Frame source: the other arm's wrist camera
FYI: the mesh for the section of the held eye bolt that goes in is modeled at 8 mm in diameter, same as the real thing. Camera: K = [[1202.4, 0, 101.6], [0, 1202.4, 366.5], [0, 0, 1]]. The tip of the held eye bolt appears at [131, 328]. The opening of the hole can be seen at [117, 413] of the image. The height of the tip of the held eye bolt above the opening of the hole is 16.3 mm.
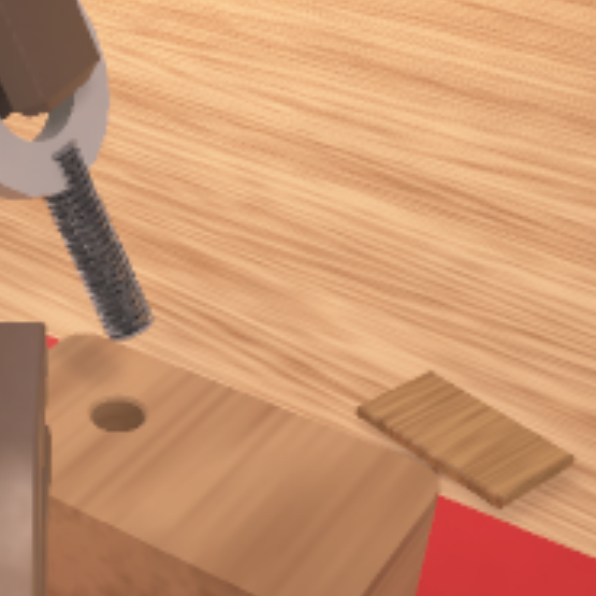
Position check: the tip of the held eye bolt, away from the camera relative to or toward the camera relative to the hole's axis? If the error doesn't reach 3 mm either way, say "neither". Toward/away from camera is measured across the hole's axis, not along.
neither

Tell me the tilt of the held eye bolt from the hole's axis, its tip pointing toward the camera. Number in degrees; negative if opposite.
7

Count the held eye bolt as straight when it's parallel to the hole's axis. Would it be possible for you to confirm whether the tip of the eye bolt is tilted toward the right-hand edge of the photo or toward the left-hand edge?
It is tilted toward the right-hand edge.

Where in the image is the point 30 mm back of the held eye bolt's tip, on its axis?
[50, 151]

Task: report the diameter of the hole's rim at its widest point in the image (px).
54 px

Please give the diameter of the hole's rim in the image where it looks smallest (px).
32 px

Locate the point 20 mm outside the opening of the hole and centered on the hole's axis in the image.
[121, 306]

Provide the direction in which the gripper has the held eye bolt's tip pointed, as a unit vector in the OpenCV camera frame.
[0.39, 0.82, 0.41]

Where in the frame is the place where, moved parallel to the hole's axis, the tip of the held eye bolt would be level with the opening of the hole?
[128, 414]

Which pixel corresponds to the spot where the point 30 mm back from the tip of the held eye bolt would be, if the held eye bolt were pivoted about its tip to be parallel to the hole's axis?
[137, 145]
